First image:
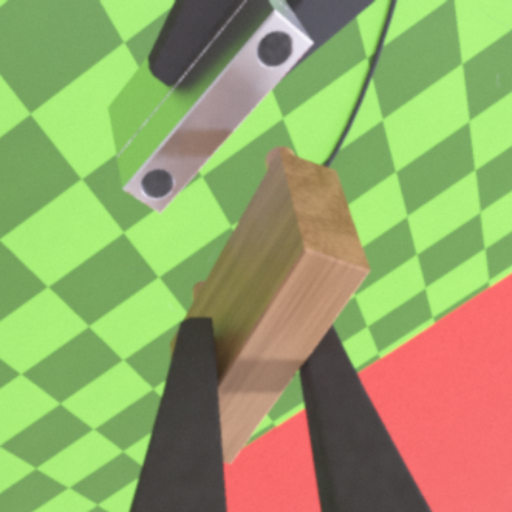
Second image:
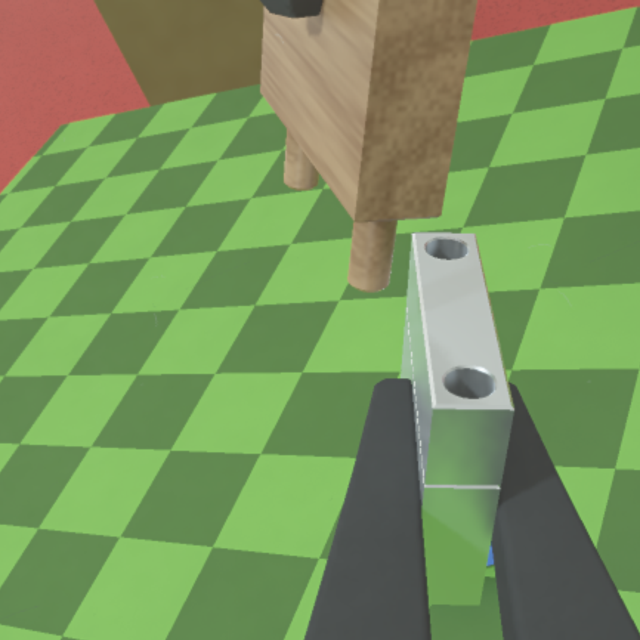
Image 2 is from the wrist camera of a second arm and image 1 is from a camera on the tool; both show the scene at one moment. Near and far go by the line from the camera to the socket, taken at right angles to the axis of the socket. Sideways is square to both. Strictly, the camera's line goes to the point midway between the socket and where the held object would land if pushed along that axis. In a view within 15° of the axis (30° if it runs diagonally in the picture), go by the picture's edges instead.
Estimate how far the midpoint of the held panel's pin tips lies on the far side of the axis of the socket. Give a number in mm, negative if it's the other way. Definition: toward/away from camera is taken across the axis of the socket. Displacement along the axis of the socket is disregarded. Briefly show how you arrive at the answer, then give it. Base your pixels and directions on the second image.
The second image: leading end at [331, 230], socket at [457, 308]
The first image: leading end at [239, 227], socket at [213, 120]
Let g be the gap along the axis, d the offset away from the second image's camera, and s the offset to the right in the second image
s ≈ -18.0 mm
In the second image it looks 9.3 mm out along the axis: 0.84 g + 0.54 d + 0.04 s = 9.3
In the first image it looks -2.5 mm across the axis (right is positive): -0.91 d - 0.41 s = -2.5
Solving: g = 4.9 mm, d = 10.9 mm
So: +10.9
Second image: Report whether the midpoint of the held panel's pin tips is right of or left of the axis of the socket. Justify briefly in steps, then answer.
Leading end at [331, 230], socket at [457, 308]
Gap along the axis ≈ 4.9 mm
Pushed straight in, it lands at [330, 260]
Its miss has a component of 129.1 px left
Scale that way ≈ 7.18 px/mm
Offset = 129.1 / 7.18 = 18.0 mm
So: Left
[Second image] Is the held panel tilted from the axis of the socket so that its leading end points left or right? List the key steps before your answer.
Leading end at [331, 230]
20 mm back along its center line: [345, 88]
If it were straight, that would be at [333, 92]
The difference has a component of 10.4 px right
At about 7.73 px/mm, that's 10.4 / 7.73 = 1.3 mm
Its tail end leans asin(1.3 / 20) = 4° that way, so its leading end points left
So: Left
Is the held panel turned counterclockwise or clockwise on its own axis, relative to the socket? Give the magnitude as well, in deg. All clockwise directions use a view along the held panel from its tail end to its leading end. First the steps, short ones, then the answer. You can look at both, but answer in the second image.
Across its leading end, its midline runs from [313, 231] to [348, 229]
Matched to the socket, that would run from [313, 229] to [349, 231]
So it's rolled about 17° counterclockwise
So: Counterclockwise, 17°
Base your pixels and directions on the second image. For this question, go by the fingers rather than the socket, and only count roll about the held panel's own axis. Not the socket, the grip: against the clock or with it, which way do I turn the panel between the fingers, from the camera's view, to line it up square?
against
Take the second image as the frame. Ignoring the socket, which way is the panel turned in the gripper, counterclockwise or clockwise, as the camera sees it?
It's turned clockwise in the gripper.
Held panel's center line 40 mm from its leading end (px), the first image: [262, 364]
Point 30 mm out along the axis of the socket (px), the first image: [245, 206]
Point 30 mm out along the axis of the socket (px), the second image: [483, 90]
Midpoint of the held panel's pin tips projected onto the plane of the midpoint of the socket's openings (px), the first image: [235, 214]
